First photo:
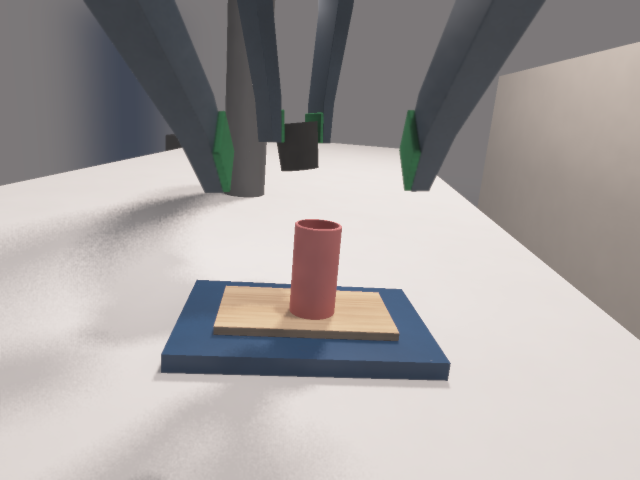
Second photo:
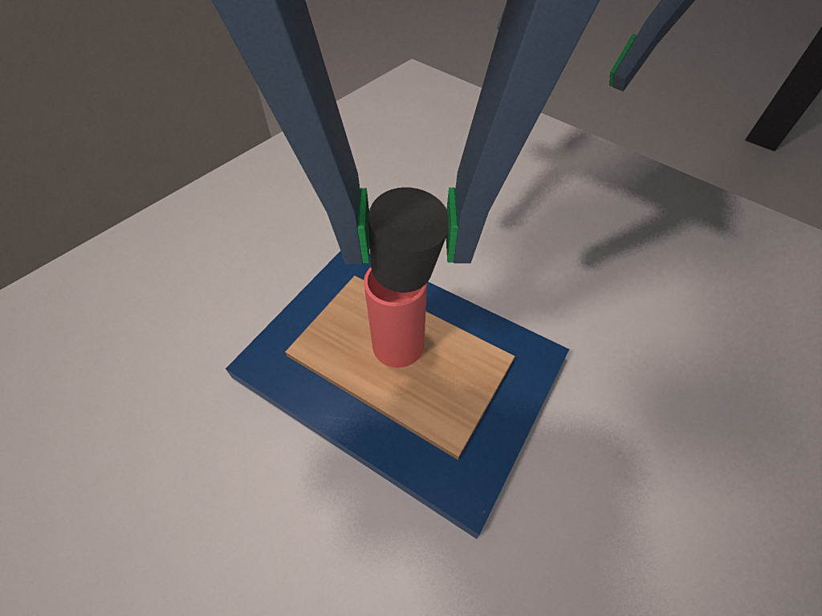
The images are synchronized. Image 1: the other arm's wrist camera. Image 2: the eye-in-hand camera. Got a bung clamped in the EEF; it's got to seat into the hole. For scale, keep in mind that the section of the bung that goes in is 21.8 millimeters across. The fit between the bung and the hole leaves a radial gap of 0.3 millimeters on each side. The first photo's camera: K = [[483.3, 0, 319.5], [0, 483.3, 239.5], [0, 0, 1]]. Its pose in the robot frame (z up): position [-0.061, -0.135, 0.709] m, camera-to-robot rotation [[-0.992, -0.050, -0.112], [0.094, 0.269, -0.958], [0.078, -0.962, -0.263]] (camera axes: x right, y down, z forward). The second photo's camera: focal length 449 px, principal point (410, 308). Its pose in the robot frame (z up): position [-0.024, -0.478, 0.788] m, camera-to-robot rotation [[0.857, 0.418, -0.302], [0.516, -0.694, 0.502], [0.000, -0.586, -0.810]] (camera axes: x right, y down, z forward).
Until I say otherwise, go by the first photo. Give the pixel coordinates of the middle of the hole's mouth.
(318, 224)

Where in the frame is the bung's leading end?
(300, 169)

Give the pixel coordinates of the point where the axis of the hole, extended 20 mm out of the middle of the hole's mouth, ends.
(321, 187)

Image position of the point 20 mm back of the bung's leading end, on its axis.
(296, 131)

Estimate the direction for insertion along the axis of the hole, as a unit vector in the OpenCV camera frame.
[-0.08, 0.96, 0.26]

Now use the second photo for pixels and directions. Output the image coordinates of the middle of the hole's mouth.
(395, 280)

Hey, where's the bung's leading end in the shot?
(401, 265)

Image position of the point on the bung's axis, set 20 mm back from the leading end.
(408, 227)

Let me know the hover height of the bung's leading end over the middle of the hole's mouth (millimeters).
27 mm

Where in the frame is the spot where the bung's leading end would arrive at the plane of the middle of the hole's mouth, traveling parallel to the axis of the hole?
(403, 313)

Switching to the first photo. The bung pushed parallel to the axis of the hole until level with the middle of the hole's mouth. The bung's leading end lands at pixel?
(296, 217)

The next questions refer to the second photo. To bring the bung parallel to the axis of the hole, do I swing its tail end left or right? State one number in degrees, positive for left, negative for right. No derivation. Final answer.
6

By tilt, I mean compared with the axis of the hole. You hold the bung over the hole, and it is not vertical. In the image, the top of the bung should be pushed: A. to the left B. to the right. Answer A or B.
A

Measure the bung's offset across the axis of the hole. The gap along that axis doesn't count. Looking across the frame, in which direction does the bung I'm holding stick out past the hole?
To the right.

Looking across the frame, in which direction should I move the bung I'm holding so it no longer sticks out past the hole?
To the left.

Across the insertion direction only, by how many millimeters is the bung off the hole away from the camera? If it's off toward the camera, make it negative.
-16 mm

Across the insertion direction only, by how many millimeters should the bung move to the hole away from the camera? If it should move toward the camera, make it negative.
+16 mm

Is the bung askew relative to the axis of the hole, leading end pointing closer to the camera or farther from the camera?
Farther

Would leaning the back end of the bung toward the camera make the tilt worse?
Yes
